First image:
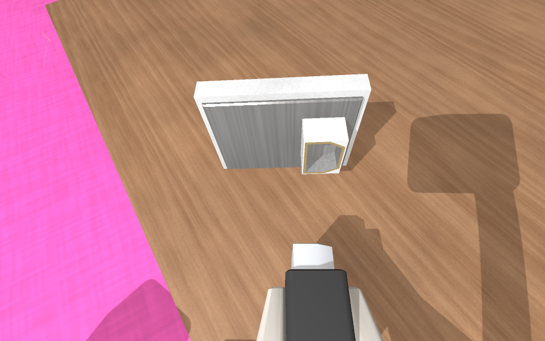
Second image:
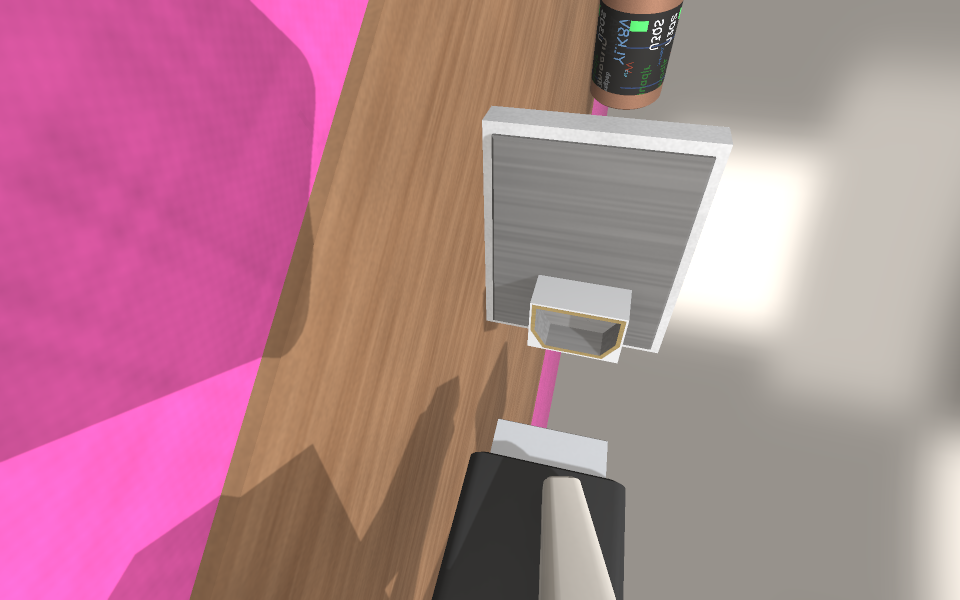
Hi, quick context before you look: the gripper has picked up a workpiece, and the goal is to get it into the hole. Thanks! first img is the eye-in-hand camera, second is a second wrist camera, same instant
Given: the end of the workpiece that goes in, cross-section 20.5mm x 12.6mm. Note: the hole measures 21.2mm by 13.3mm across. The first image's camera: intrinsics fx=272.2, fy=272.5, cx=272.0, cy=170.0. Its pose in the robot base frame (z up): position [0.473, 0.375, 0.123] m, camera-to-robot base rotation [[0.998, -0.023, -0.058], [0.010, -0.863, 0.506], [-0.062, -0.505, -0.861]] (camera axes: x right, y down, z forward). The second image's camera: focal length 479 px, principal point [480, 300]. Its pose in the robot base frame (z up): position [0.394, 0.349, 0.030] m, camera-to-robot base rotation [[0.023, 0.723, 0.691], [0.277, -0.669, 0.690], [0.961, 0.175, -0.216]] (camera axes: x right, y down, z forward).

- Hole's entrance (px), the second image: [574, 333]
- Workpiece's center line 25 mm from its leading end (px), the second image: [528, 584]
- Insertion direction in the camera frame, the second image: [0.28, -0.67, 0.69]
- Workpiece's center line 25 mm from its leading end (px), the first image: [316, 337]
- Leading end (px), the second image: [548, 445]
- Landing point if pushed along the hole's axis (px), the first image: [304, 160]
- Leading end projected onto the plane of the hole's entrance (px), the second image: [575, 313]
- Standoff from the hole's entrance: 37.7 mm
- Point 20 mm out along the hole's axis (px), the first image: [327, 203]
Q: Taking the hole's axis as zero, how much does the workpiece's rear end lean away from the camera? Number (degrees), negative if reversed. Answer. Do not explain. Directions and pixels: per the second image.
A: 0
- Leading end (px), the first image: [310, 252]
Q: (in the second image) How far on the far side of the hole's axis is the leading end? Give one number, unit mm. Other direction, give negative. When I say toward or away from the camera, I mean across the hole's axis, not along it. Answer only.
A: -7.5
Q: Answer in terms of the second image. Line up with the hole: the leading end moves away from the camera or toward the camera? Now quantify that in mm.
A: Away, 7.5 mm
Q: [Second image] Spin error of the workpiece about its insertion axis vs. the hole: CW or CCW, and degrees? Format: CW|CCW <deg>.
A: CW 2
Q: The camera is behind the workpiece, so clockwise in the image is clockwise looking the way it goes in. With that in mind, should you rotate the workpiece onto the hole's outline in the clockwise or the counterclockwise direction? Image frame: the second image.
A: Rotate it in the counterclockwise direction.
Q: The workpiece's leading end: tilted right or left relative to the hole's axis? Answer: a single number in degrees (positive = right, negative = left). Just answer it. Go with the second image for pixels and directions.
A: -3
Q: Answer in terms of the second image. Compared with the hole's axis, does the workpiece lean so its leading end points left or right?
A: Left
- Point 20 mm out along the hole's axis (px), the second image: [562, 395]
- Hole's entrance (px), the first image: [322, 158]
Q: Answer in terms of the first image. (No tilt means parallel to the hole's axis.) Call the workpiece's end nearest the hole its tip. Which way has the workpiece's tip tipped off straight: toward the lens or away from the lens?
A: Away from the lens, by 3°.
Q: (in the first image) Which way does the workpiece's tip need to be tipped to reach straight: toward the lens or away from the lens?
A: Toward the lens, by 3°.
